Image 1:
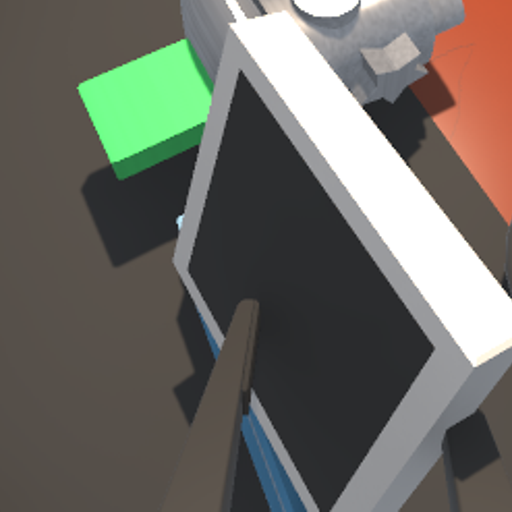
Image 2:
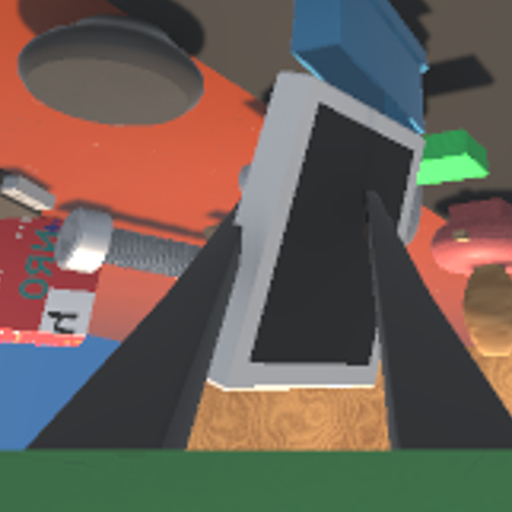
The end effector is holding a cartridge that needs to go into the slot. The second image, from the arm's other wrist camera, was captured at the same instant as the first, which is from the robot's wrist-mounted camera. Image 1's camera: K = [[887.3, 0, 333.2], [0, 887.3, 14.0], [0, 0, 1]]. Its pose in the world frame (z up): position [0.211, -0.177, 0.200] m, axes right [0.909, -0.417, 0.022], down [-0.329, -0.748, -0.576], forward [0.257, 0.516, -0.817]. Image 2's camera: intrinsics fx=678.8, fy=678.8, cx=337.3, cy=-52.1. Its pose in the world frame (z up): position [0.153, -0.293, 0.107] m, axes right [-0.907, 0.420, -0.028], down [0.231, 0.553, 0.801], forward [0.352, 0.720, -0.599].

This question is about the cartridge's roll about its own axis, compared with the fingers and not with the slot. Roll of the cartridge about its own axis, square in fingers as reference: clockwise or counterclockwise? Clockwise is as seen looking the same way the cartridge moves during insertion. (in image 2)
counterclockwise
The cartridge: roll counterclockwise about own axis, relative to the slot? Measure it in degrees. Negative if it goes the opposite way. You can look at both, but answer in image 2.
6.7
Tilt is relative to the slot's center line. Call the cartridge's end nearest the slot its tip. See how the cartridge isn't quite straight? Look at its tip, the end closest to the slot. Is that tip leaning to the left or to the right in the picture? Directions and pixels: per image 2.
Right
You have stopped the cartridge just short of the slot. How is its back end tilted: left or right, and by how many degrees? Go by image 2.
Left, 13.5°
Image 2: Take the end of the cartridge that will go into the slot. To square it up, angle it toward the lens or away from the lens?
Away from the lens
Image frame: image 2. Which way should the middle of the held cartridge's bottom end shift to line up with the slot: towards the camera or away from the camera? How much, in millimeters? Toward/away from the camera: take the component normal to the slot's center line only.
away, 8 mm
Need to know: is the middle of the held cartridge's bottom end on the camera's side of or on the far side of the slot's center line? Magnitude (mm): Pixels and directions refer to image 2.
camera's side, 8 mm
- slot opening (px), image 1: [265, 346]
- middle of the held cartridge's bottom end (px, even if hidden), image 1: [268, 385]
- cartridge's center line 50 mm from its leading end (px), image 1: [340, 218]
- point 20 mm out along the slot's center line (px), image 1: [260, 315]
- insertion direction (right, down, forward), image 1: [-0.02, 0.58, 0.82]
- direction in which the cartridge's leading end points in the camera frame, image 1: [-0.25, 0.74, 0.63]
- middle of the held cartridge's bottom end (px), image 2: [360, 107]
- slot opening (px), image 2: [364, 97]
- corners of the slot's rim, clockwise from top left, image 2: [296, 53], [338, 44], [420, 132], [384, 137]
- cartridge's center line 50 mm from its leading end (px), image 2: [308, 316]
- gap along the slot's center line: 7 mm
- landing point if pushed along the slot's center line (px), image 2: [360, 83]
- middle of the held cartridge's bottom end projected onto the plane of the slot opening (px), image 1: [270, 394]
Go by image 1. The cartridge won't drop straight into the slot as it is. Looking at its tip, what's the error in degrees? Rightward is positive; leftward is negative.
-13.2°
